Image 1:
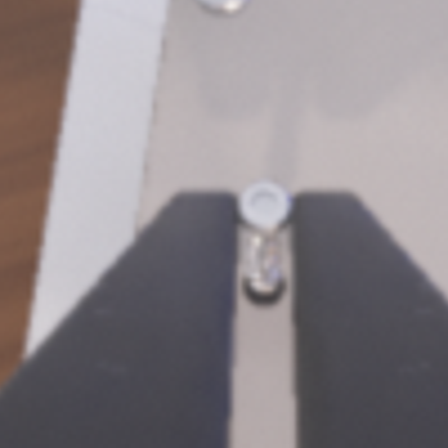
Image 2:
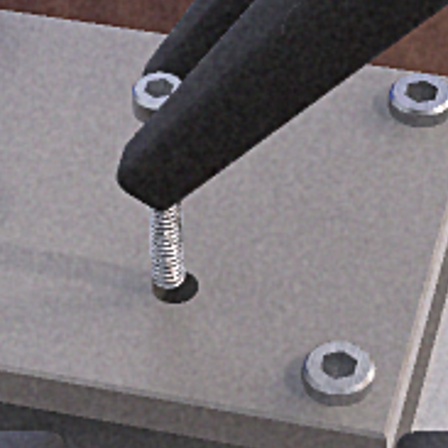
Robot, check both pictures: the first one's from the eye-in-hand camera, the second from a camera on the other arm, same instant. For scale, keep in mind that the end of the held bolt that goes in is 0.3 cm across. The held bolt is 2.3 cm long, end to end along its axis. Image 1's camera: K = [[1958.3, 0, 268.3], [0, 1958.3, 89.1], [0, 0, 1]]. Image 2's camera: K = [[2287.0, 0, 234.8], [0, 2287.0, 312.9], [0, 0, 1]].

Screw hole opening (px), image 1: (264, 285)
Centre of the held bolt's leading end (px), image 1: (264, 276)
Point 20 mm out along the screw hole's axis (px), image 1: (263, 222)
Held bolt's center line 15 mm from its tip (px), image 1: (264, 230)
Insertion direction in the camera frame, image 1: [0.00, 0.37, 0.93]
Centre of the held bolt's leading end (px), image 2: (168, 277)
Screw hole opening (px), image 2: (175, 286)
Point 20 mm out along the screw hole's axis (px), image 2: (167, 121)
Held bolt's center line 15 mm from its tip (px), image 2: (162, 155)
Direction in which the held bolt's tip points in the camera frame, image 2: [0.01, 0.70, 0.72]
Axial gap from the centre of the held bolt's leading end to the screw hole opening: 0.0010 m
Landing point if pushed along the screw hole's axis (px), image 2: (168, 285)
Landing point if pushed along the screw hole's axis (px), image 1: (264, 279)

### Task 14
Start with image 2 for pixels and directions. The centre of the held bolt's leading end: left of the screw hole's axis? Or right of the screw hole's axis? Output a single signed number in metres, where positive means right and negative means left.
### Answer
-0.0006

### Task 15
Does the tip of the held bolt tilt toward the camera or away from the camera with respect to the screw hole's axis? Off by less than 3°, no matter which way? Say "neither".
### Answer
neither

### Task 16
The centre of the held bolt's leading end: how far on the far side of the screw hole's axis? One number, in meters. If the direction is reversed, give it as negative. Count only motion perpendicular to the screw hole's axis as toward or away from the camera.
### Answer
0.0002
